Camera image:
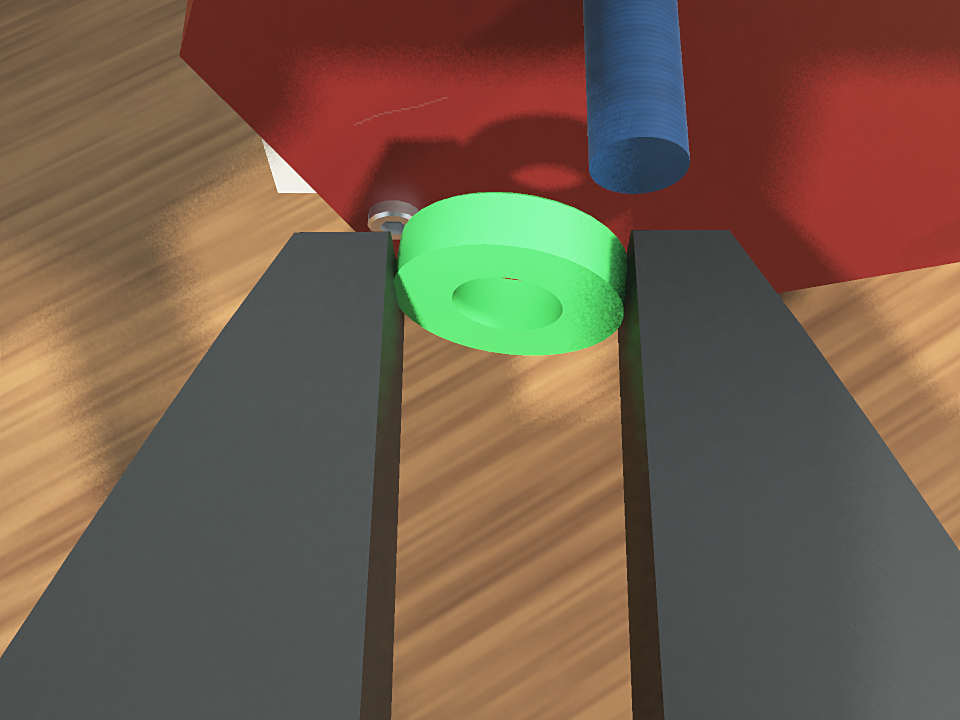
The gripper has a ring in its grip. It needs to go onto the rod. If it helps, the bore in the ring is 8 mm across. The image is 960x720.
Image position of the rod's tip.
(639, 166)
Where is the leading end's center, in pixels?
(514, 253)
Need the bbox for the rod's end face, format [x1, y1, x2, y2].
[589, 137, 689, 193]
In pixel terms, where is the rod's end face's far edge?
(637, 193)
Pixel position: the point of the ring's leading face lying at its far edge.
(520, 306)
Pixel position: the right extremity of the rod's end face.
(689, 164)
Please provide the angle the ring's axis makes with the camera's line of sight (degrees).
60.1°
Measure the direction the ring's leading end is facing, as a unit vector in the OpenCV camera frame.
[0.13, -0.90, 0.41]
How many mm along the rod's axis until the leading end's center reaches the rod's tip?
5 mm
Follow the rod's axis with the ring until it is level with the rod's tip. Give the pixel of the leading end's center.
(513, 197)
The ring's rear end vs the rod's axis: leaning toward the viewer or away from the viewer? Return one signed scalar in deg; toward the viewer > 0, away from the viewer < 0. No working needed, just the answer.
0.8
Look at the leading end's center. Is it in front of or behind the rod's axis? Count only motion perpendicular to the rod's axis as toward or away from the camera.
behind
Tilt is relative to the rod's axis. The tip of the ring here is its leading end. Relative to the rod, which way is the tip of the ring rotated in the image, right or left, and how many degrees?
Right, 6.8 degrees
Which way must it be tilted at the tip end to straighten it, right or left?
left
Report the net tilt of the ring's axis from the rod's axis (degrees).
6.9°
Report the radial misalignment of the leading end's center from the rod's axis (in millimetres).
10 mm
